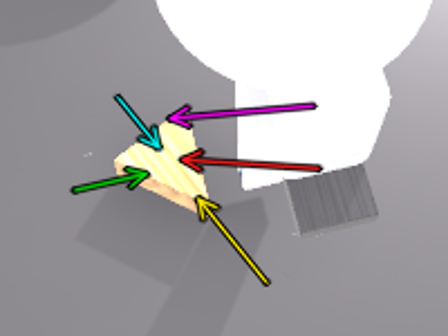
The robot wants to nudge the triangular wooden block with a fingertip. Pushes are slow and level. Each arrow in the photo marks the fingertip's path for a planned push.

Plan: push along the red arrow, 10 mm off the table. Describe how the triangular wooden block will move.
It slides along with almost no turn.
